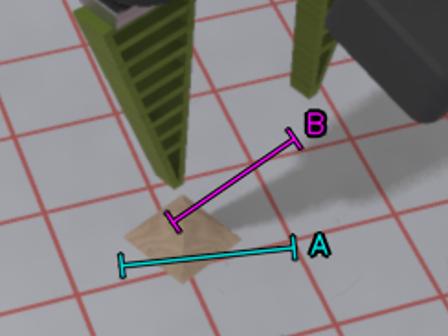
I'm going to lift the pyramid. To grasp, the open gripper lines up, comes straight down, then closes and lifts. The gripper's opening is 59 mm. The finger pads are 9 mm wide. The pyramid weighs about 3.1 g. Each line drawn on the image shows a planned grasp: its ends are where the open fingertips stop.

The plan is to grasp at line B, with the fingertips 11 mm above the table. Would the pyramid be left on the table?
Yes
